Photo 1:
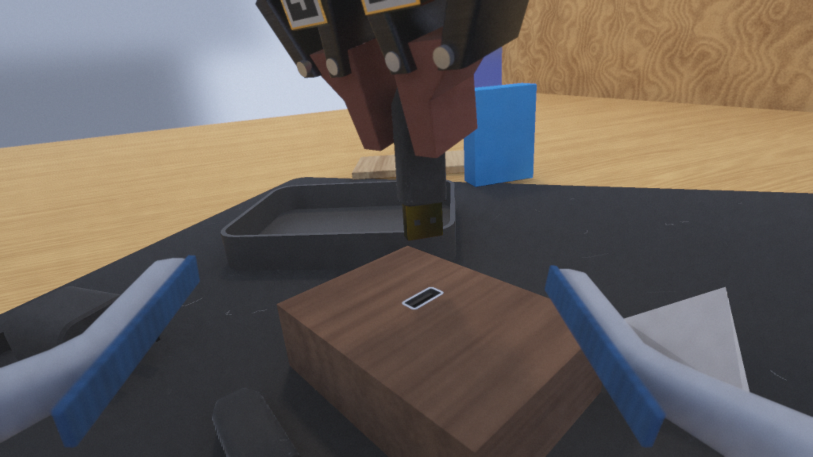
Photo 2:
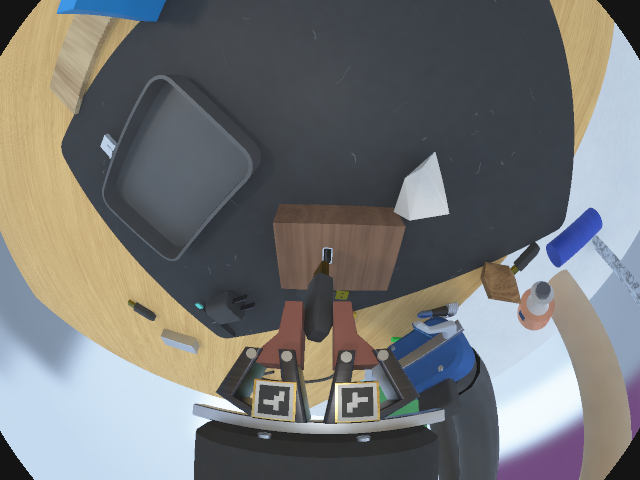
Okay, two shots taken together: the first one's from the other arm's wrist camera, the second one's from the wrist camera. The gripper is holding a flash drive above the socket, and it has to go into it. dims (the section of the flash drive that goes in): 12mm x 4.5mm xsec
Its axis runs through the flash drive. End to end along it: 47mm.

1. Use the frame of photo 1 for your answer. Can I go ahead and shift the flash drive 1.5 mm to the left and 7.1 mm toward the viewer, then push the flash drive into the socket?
Not yet. Swing the flash drive's back end 2 degrees toward the viewer, pivoting on its tip. Roll it 26 degrees anticlockwise, as seen from its back end. Then make that move, and slide it straight in.
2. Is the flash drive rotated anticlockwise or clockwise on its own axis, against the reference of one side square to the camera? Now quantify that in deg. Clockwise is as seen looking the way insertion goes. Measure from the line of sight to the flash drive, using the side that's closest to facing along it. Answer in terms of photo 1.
18 degrees anticlockwise
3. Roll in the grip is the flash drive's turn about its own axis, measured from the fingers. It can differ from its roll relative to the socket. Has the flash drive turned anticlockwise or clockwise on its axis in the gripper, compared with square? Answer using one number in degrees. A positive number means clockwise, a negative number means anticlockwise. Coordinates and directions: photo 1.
29
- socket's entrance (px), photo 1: [422, 297]
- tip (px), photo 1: [423, 236]
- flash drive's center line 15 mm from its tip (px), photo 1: [421, 191]
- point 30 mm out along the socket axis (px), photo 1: [417, 211]
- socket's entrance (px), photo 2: [327, 255]
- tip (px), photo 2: [321, 268]
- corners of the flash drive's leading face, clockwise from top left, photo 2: [322, 259], [329, 262], [319, 276], [313, 273]
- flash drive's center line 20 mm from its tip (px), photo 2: [319, 292]
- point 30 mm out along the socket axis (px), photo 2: [327, 289]
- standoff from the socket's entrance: 18.7 mm
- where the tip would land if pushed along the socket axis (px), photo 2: [321, 248]
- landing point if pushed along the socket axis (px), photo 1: [426, 286]
